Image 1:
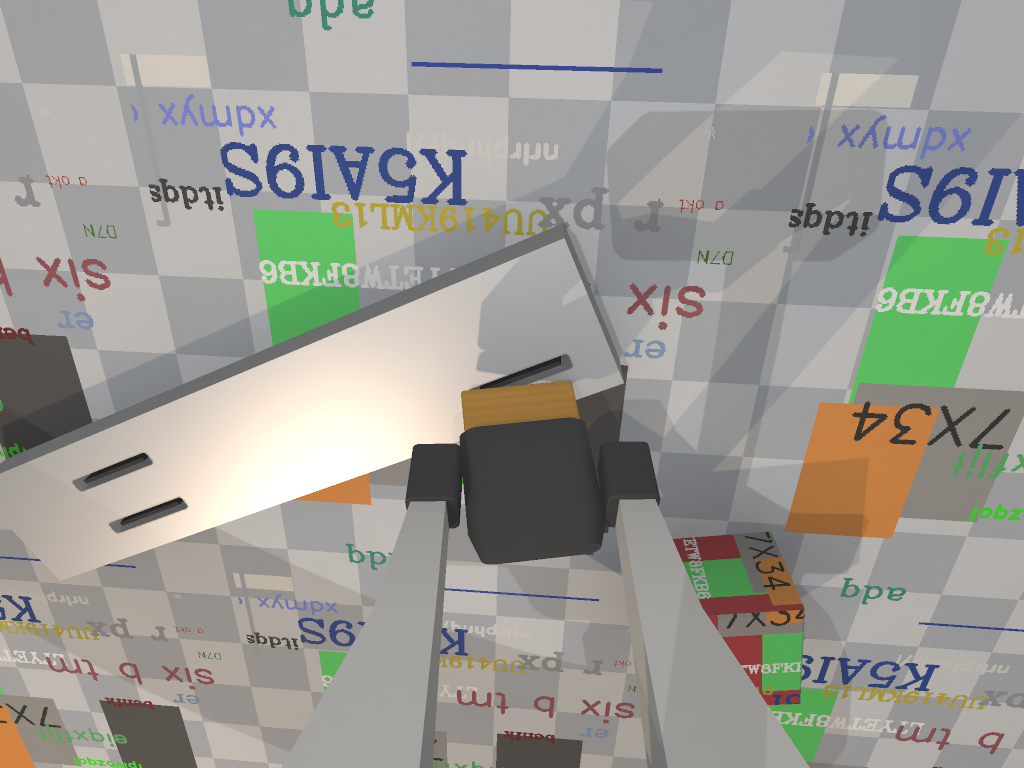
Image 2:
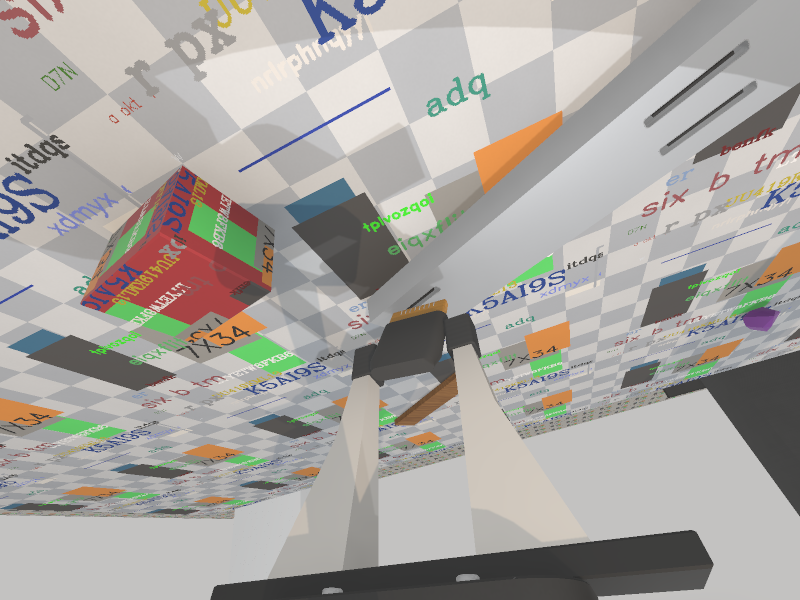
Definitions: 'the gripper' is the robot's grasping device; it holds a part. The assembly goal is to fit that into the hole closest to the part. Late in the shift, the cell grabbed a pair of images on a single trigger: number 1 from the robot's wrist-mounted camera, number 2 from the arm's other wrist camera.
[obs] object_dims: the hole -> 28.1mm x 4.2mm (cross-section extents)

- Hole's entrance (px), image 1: (519, 379)
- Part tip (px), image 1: (516, 389)
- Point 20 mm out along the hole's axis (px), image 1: (514, 418)
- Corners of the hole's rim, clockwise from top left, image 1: (466, 390), (567, 353), (573, 367), (473, 403)
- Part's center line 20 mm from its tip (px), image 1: (527, 460)
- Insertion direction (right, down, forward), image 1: [0.07, -0.46, 0.89]
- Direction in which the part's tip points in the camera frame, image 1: [-0.11, -0.82, 0.56]
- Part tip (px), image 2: (419, 309)
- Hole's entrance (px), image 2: (417, 303)
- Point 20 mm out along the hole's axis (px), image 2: (426, 338)
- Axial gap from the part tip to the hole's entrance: 4.2 mm
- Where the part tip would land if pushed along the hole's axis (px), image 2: (418, 302)
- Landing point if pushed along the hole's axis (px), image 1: (517, 381)
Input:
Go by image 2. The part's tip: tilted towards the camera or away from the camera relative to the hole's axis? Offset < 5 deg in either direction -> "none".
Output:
Away
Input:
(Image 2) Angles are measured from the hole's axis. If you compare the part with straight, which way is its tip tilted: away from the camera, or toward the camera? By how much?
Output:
Away from the camera, 25.9 degrees
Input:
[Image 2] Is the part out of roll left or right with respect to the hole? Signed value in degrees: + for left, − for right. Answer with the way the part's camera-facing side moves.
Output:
-23.5
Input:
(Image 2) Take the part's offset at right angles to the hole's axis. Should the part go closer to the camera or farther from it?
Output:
Farther
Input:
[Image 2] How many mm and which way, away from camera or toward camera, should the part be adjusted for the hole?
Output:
0.9 mm away from the camera.
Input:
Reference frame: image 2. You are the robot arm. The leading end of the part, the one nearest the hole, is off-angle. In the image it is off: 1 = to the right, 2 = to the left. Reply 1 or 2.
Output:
1
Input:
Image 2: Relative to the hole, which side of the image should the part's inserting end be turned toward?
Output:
Left
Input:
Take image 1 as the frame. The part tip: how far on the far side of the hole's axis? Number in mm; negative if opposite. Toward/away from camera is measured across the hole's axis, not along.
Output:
0.8
